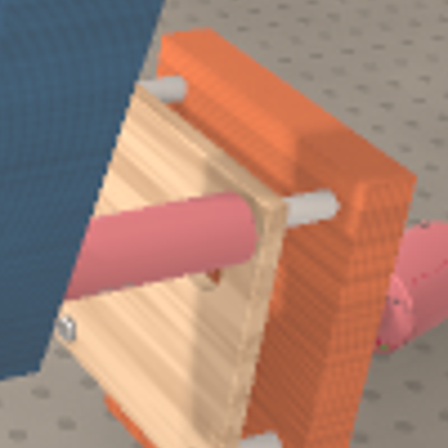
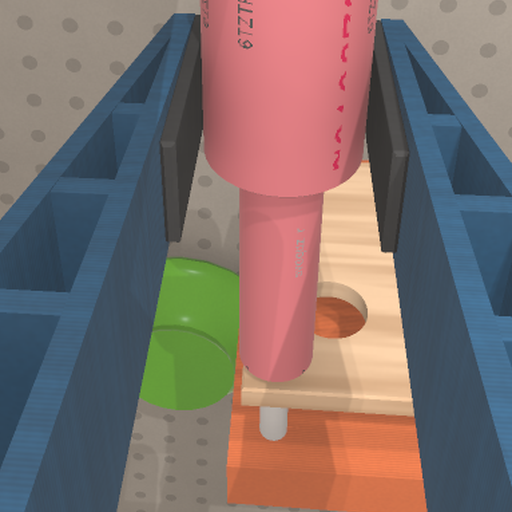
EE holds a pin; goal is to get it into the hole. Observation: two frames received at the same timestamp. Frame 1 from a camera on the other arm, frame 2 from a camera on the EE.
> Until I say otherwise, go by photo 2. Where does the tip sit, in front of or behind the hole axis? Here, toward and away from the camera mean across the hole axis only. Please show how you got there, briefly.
Photo 2: tip at [275, 350], hole at [331, 308]
Photo 1: tip at [233, 227], hole at [200, 253]
Let g be the gap along the axis, d the offset away from photo 2's camera, and s the offset to the right in photo 2
s ≈ -9.3 mm
In photo 2 it looks -7.8 mm out along the axis: 0.68 g + 0.73 d + 0.03 s = -7.8
In photo 1 it looks -3.2 mm across the axis (down is positive): 0.76 d - 0.65 s = -3.2
Solving: g = 2.0 mm, d = -12.2 mm
So: In front
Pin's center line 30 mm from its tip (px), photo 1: [79, 259]
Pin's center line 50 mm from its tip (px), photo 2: [284, 101]
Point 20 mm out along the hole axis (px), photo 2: [337, 225]
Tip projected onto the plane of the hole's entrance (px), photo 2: [275, 358]
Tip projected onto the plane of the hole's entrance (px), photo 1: [244, 225]
